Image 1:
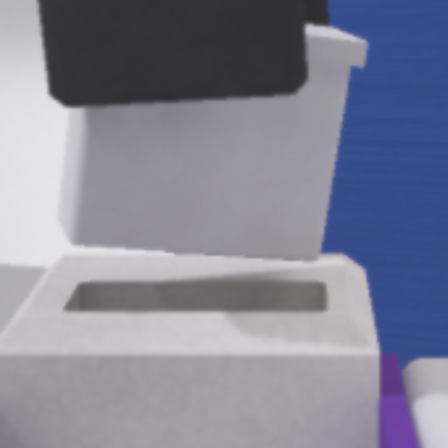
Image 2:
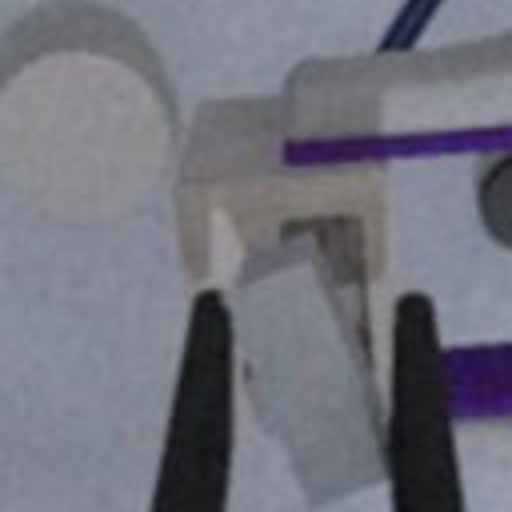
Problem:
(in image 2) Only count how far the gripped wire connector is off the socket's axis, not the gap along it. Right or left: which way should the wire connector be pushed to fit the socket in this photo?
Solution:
It should be pushed to the right.
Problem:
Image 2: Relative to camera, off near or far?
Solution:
Far
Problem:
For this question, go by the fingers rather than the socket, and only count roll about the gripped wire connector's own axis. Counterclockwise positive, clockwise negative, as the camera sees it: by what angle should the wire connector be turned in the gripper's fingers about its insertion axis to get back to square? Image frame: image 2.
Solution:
-23.5°
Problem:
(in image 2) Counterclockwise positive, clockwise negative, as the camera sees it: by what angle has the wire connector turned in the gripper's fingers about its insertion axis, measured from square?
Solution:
23.5°
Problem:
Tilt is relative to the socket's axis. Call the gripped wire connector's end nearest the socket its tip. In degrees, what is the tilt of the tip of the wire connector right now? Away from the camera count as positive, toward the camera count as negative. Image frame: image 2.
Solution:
+8.8°
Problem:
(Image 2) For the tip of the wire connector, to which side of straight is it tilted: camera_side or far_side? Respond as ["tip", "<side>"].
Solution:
["tip", "far_side"]
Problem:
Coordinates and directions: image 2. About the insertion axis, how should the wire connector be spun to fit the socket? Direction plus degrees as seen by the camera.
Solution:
CW 17.2°
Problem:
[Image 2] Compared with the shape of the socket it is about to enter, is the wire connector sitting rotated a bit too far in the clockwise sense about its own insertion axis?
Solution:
No
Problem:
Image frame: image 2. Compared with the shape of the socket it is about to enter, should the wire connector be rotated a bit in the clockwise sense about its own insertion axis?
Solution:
Yes
